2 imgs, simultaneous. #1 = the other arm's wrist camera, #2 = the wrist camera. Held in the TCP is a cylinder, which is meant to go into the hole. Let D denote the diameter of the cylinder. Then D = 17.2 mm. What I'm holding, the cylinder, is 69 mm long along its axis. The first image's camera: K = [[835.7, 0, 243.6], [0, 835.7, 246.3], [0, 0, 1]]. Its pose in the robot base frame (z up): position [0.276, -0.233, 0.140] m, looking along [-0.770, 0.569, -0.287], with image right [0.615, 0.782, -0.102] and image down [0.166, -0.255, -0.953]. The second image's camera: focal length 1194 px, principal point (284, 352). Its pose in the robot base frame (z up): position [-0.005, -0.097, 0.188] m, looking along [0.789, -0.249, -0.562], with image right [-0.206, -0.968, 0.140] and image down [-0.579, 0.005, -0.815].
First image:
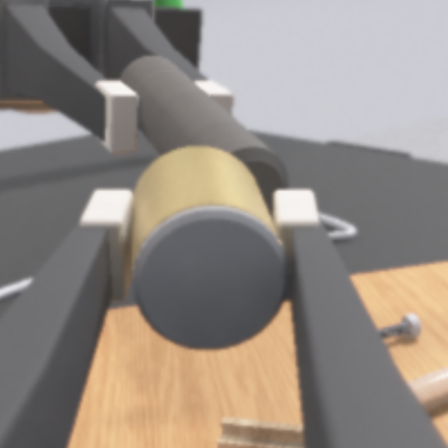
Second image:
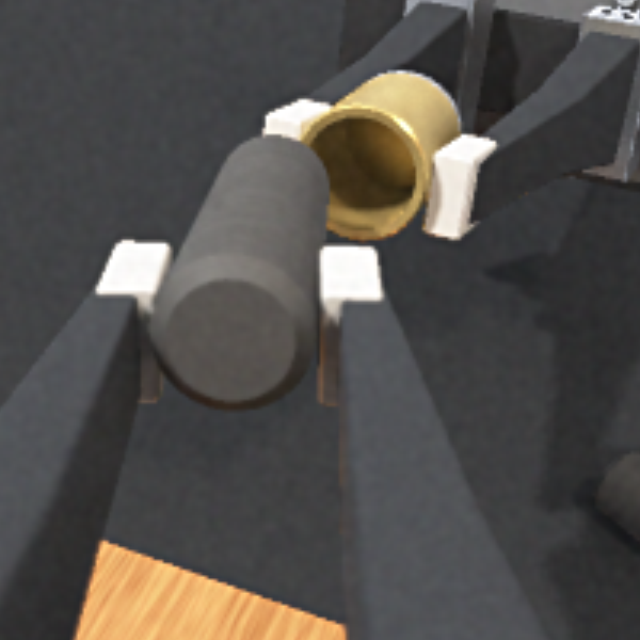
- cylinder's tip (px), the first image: (250, 194)
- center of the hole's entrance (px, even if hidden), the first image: (196, 207)
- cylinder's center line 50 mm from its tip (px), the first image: (170, 110)
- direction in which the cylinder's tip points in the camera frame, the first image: [0.37, 0.44, -0.82]
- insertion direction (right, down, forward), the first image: [0.12, 0.40, -0.91]
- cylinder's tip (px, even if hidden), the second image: (274, 187)
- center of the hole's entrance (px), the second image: (358, 174)
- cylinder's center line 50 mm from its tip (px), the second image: (246, 285)
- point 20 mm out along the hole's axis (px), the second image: (322, 209)
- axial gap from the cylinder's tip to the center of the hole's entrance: 9.7 mm
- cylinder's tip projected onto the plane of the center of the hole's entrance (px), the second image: (293, 171)
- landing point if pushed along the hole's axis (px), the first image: (258, 213)
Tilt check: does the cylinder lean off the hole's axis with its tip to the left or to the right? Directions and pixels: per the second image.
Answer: left
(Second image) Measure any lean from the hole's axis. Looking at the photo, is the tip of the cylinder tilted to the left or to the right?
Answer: To the left.
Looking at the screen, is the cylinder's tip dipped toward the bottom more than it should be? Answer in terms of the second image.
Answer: Yes
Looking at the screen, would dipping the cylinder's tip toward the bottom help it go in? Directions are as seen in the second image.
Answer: No
